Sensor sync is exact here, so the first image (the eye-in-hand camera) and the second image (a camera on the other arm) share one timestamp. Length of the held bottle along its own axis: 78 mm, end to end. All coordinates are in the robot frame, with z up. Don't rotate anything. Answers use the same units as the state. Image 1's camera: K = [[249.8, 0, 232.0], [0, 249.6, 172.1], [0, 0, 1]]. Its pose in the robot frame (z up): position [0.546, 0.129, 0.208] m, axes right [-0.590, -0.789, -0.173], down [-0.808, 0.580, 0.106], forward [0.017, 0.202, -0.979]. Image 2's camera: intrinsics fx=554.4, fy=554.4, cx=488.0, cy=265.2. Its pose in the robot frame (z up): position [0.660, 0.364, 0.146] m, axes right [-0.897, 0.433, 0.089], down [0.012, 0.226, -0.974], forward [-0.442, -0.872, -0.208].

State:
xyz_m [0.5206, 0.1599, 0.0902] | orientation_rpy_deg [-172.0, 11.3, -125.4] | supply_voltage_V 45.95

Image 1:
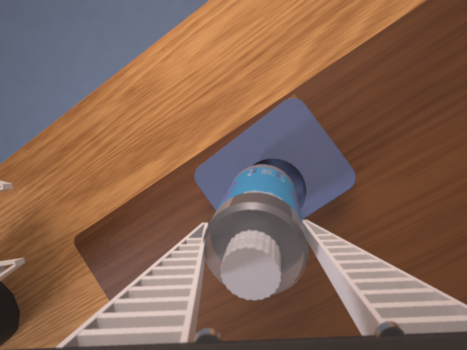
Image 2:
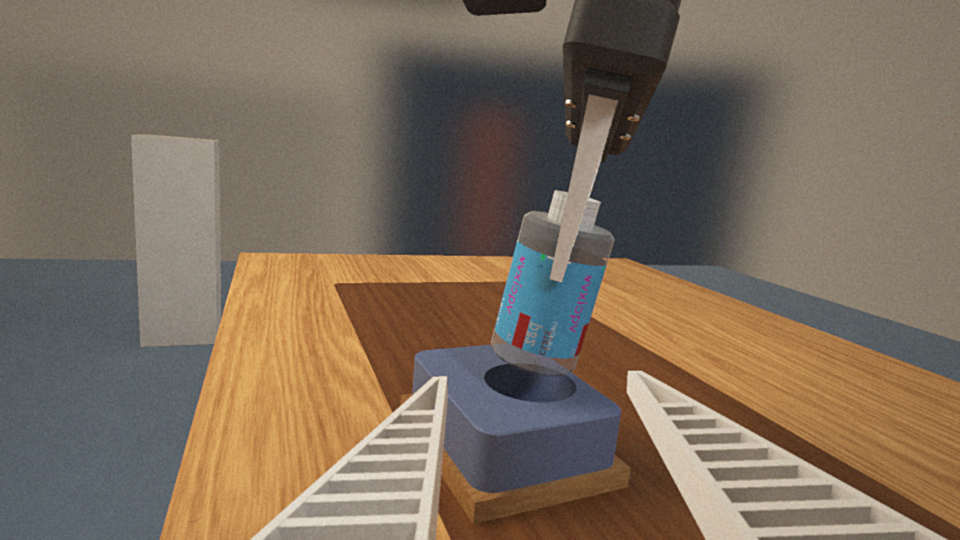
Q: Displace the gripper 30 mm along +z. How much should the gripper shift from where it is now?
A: [0.0000, 0.0000, 0.0300]
